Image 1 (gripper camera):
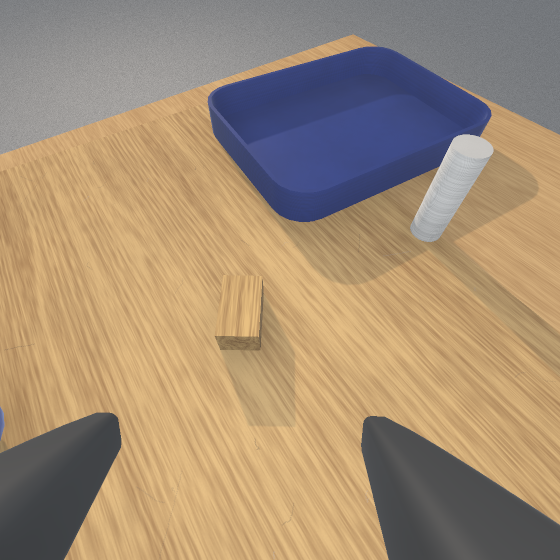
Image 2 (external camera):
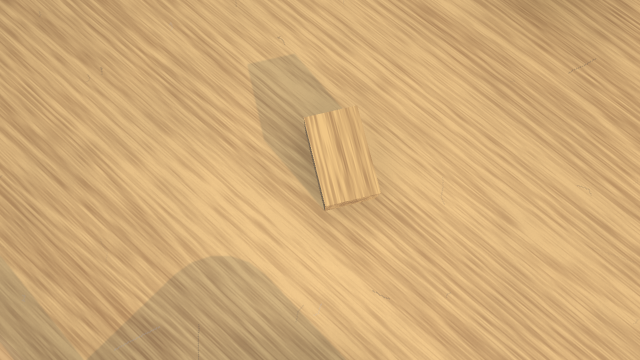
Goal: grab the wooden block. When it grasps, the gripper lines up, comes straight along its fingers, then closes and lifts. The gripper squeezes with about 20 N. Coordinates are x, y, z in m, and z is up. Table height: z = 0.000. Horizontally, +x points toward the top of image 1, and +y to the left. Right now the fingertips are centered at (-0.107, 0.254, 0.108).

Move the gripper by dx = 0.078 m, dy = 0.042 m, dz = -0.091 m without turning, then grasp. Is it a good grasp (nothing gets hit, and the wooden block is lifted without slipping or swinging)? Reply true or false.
false
